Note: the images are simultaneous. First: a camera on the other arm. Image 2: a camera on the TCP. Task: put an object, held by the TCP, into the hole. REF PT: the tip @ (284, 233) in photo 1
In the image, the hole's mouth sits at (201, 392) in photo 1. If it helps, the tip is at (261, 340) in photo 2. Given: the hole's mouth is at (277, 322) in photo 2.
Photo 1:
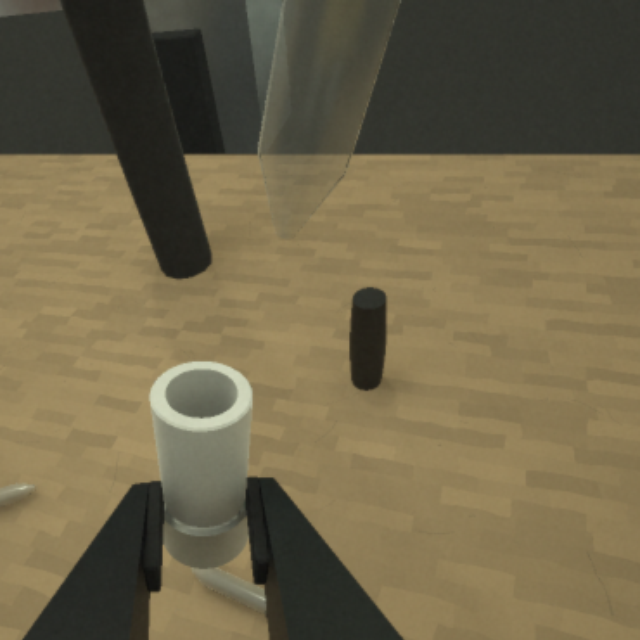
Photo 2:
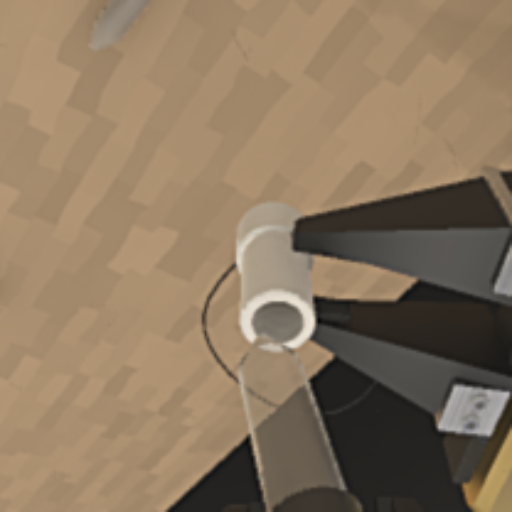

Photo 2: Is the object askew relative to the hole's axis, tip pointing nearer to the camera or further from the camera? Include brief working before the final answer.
Tip at (261, 340)
30 mm back along its center line: (288, 434)
If it were straight, that would be at (263, 447)
The difference has a component of 10.6 px nearer to the camera
At about 4.32 px/mm, that's 10.6 / 4.32 = 2.5 mm
Its rear end leans asin(2.5 / 30) = 5° that way, so its tip points further from the camera
Answer: Further

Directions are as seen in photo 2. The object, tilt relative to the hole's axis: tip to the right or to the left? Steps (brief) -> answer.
Tip at (261, 340)
30 mm back along its center line: (288, 434)
If it were straight, that would be at (263, 447)
The difference has a component of 25.5 px to the right
At about 6.15 px/mm, that's 25.5 / 6.15 = 4.1 mm
Its rear end leans asin(4.1 / 30) = 8° that way, so its tip points to the left
Answer: Left

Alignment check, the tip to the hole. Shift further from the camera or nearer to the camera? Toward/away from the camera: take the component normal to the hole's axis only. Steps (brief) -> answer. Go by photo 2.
Photo 2: tip at (261, 340), hole at (277, 322)
Photo 1: tip at (284, 233), hole at (201, 392)
Let g be the gap along the axis, d the offset away from photo 2's camera, and s the offset to the right in photo 2
s ≈ -3.5 mm
In photo 2 it looks 3.5 mm out along the axis: 0.57 g + 0.82 d + 0.01 s = 3.5
In photo 1 it looks 22.9 mm out along the axis: 0.73 g - 0.11 d - 0.67 s = 22.9
Solving: g = 26.1 mm, d = -13.8 mm
Answer: Further

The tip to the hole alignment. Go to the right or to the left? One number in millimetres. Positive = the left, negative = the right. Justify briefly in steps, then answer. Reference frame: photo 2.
Tip at (261, 340), hole at (277, 322)
Gap along the axis ≈ 25.8 mm
Pushed straight in, it lands at (261, 273)
Its miss has a component of 15.4 px to the left
Scale that way ≈ 4.38 px/mm
Offset = 15.4 / 4.38 = 3.5 mm
Answer: -3.5
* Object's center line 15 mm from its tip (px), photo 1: (311, 123)
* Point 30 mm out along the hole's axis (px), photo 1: (196, 221)
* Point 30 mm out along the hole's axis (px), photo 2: (281, 405)
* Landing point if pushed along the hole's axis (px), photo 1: (271, 369)
